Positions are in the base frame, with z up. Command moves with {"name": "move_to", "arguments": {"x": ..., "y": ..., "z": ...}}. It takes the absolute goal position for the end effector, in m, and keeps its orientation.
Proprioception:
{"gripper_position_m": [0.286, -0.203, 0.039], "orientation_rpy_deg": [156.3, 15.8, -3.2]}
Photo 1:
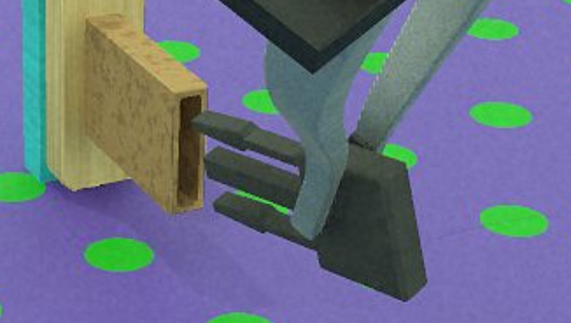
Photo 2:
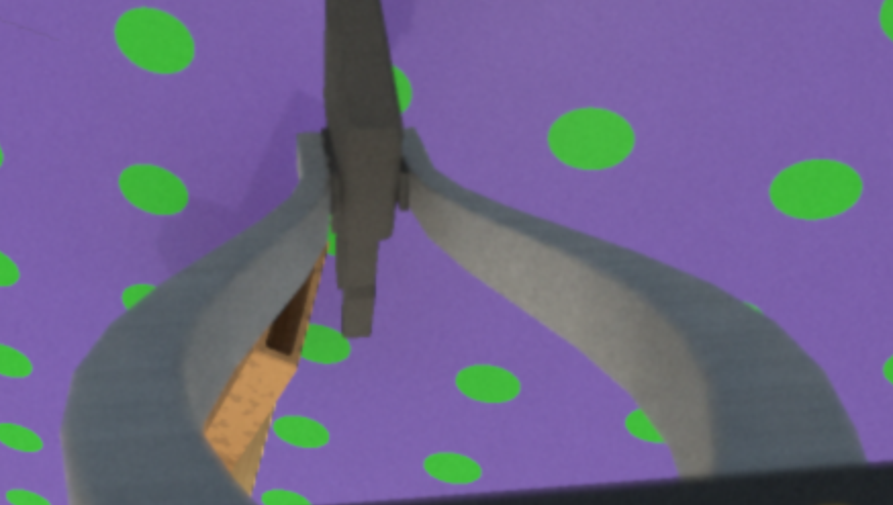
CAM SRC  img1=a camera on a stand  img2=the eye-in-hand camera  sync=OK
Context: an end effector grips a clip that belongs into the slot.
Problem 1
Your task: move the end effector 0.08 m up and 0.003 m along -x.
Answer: {"name": "move_to", "arguments": {"x": 0.283, "y": -0.203, "z": 0.119}}
